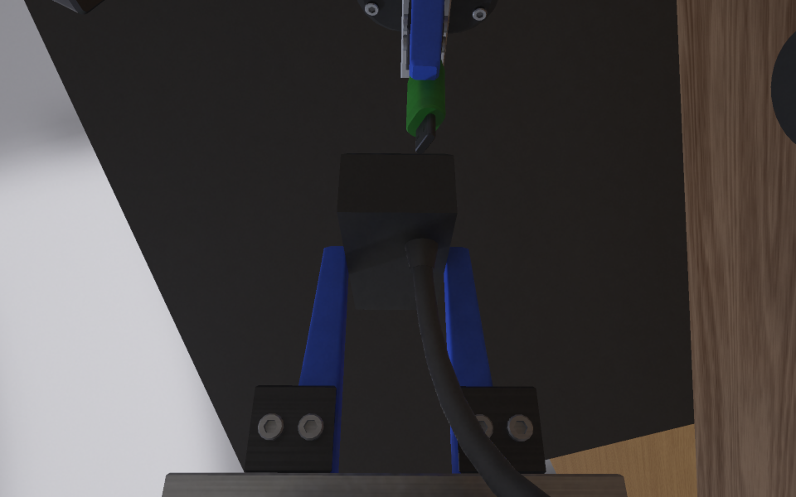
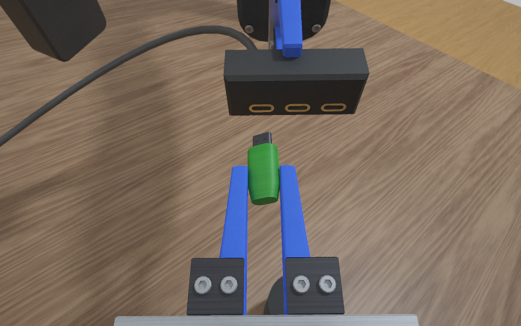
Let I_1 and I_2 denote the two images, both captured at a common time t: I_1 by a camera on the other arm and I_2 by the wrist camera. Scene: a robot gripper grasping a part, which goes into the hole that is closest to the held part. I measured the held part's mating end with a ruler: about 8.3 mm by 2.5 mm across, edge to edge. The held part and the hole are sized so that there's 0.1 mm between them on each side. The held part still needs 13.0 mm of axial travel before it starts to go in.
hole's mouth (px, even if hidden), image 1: (420, 187)
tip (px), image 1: (425, 144)
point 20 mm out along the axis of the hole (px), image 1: (418, 122)
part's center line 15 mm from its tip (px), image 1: (425, 100)
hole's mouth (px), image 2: (261, 108)
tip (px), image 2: (261, 134)
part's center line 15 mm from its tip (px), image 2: (263, 166)
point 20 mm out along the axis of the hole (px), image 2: (261, 147)
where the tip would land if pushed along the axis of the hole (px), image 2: (261, 110)
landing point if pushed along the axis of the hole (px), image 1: (426, 187)
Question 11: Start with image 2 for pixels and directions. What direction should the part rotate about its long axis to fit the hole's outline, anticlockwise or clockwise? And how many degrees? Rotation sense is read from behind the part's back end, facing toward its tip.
23° clockwise
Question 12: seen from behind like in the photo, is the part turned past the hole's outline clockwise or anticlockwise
anticlockwise
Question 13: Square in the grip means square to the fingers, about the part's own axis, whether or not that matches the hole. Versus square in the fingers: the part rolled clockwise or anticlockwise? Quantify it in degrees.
23° anticlockwise
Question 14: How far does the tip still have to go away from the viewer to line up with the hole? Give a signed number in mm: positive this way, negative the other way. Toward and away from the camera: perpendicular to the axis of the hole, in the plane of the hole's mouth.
-1.5
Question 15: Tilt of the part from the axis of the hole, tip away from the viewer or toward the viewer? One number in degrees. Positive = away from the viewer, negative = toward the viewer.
-2
